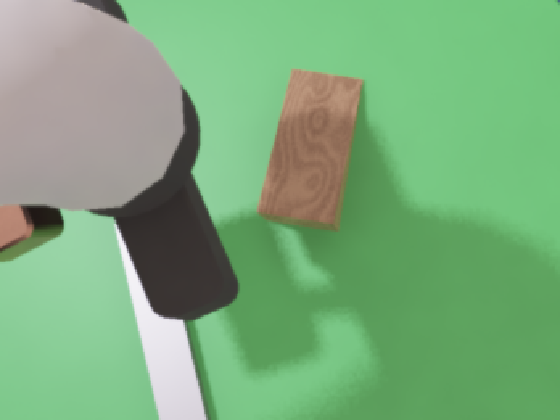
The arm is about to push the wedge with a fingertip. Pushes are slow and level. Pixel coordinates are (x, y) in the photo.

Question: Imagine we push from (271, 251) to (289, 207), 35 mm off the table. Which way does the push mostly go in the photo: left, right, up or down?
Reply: up

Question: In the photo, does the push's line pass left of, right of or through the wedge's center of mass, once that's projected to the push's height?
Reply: Through it

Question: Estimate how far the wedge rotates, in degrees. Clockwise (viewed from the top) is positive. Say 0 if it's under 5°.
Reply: 0
